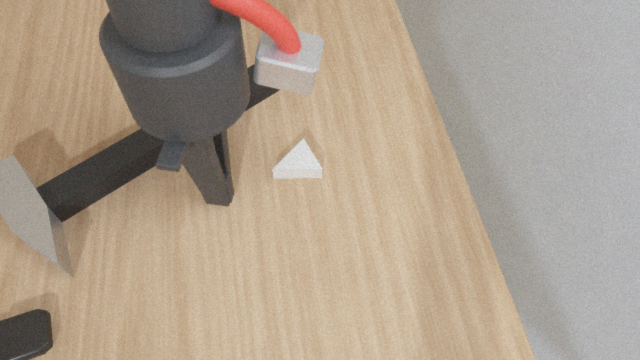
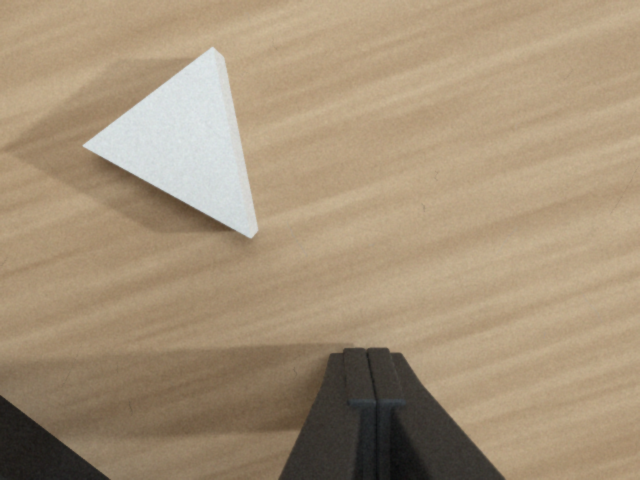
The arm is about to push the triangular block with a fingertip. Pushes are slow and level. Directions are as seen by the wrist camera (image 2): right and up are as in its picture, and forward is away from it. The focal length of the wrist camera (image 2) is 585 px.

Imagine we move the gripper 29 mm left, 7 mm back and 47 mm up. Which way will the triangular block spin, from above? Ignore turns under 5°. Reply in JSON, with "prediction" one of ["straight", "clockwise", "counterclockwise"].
{"prediction": "straight"}

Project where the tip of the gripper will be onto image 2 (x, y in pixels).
(250, 207)
